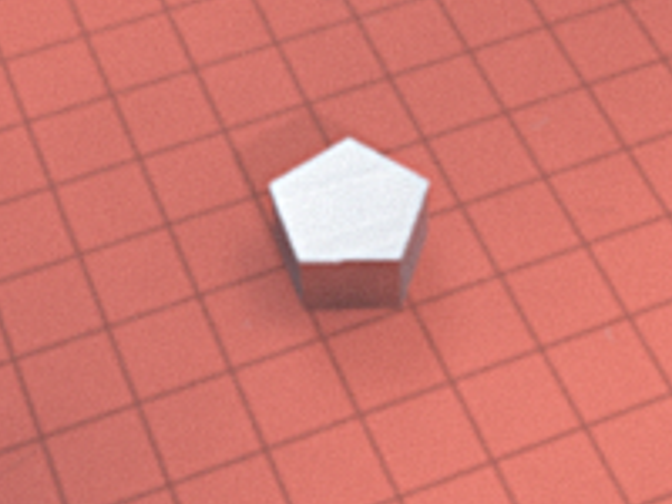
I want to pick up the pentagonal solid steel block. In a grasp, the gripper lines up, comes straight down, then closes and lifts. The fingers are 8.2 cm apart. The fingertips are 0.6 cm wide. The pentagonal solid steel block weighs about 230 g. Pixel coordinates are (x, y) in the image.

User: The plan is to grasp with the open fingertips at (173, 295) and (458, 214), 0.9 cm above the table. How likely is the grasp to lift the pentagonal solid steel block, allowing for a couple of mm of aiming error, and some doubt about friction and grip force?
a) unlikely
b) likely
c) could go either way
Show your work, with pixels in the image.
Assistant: Way in: clear.
The fingers overlap it by 1.5 cm from their tips.
Width at the pads: 4.0 cm
Once gripped, the pads press on it head-on.
Weight: about 230 g
Center of mass: (350, 230), 0.3 cm horizontally from the middle of where it's gripped
The pads can hold that.
Answer: b
